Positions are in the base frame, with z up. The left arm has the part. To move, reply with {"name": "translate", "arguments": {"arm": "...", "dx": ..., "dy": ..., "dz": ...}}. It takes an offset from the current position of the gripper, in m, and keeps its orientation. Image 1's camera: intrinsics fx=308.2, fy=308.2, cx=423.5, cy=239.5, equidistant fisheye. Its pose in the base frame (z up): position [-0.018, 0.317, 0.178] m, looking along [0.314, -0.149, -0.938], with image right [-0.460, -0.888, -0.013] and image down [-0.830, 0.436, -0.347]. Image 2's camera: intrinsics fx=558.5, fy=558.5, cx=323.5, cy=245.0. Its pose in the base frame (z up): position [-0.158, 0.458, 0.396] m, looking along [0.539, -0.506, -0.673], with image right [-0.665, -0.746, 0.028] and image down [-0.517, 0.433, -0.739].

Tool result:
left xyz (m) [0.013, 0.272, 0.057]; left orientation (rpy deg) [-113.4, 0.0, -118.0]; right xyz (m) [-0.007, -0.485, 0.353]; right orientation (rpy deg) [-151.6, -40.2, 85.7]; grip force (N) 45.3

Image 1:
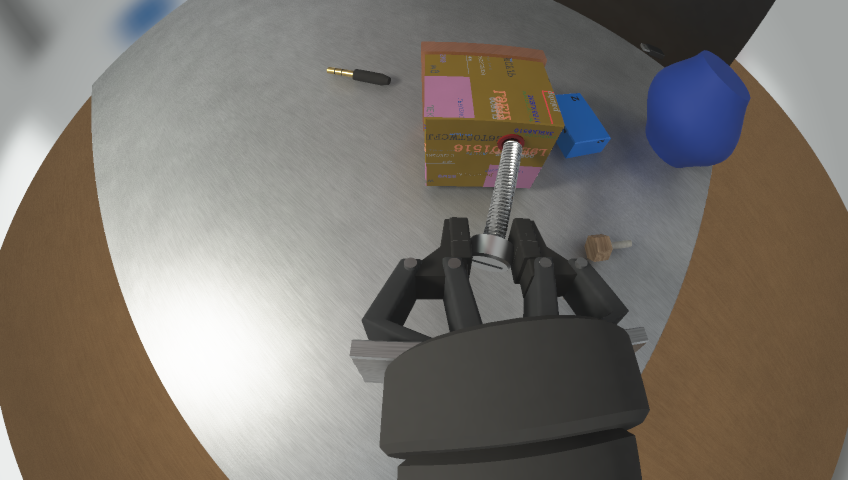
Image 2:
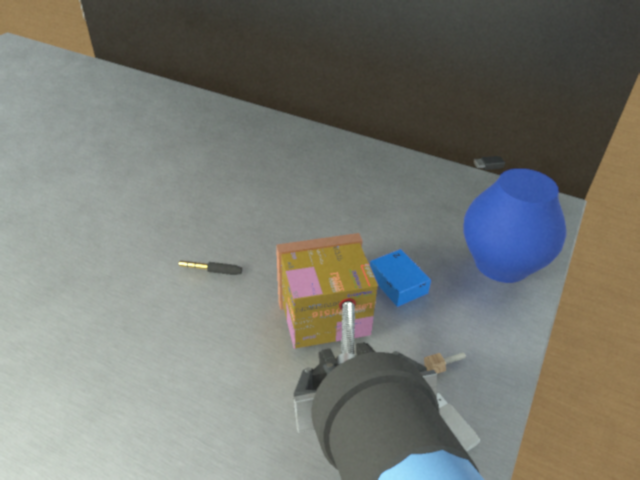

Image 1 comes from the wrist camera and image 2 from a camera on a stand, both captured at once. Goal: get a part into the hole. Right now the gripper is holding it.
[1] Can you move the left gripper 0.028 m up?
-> {"name": "translate", "arguments": {"arm": "left", "dx": 0.000, "dy": 0.000, "dz": 0.028}}
